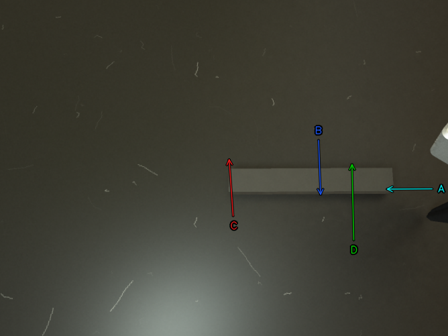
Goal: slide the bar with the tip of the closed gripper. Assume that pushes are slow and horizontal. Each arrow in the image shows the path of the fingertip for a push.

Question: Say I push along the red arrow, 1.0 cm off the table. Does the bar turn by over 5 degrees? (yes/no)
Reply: yes
